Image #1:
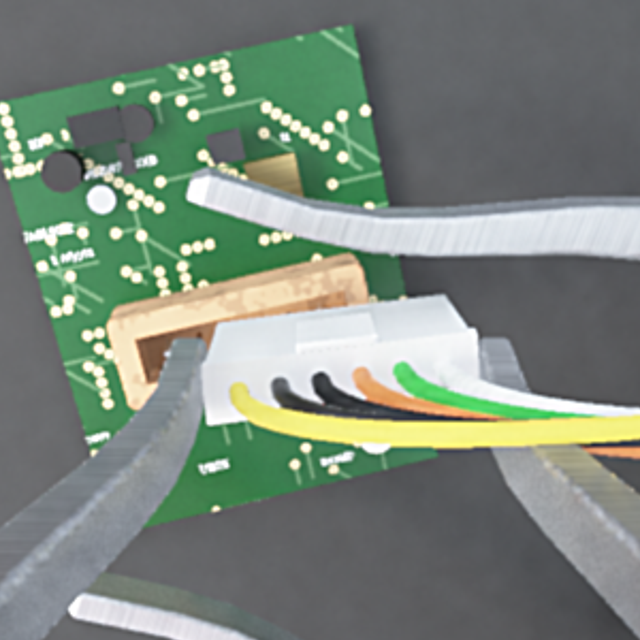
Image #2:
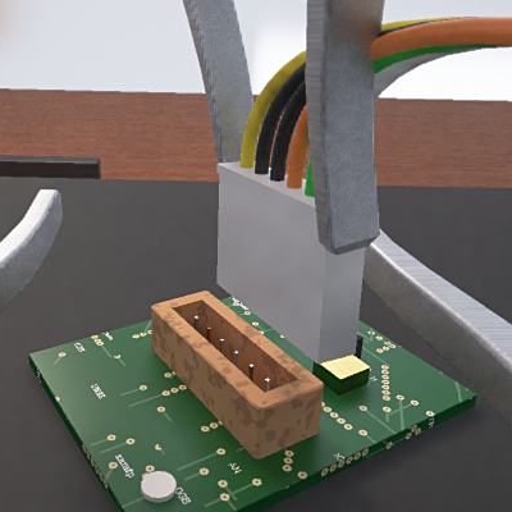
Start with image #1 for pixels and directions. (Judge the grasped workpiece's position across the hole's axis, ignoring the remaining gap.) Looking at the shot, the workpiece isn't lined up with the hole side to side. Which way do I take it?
Left
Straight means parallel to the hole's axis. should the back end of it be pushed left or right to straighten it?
right
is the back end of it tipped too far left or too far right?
left
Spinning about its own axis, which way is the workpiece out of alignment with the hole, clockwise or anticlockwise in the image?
It's out clockwise.
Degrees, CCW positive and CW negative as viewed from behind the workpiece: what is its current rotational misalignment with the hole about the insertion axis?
-5°
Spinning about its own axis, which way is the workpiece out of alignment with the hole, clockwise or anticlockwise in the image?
It's out clockwise.
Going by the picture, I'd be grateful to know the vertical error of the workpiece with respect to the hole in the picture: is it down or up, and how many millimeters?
Up, 4.3 mm
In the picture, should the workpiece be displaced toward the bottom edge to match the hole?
Yes
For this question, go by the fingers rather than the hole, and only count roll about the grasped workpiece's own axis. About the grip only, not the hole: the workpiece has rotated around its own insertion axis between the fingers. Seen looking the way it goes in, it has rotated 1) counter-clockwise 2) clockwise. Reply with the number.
1
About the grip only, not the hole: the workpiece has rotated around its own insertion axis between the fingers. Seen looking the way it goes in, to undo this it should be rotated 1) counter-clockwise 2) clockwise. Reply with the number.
2
